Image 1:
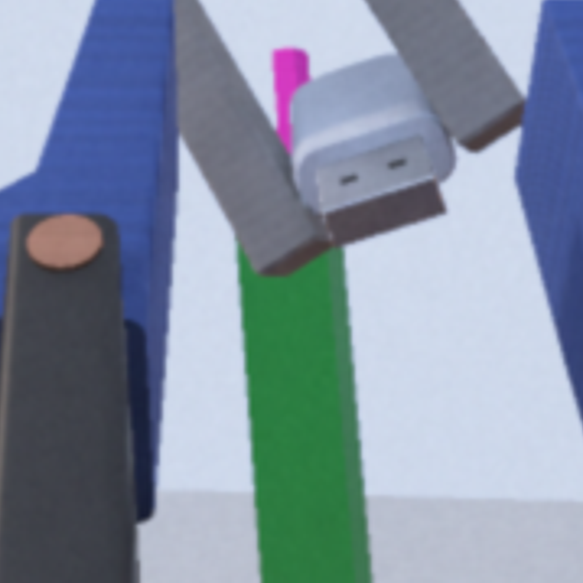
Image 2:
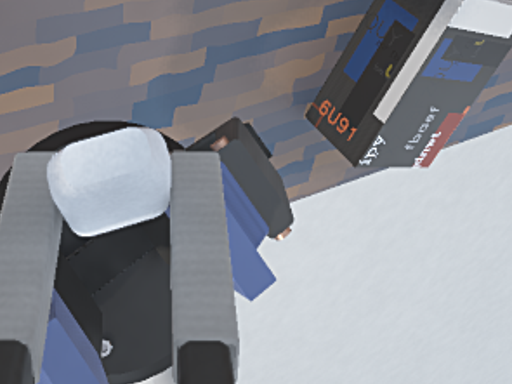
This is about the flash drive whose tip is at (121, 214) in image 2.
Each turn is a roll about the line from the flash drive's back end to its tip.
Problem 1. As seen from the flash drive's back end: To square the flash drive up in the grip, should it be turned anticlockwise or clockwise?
Clockwise

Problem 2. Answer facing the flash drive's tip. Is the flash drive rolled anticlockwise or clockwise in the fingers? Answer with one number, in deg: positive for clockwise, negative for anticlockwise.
16

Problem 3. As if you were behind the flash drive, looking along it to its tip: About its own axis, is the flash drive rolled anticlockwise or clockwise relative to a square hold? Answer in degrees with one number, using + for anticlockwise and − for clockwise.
16

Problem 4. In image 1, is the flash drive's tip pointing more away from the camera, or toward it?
Toward
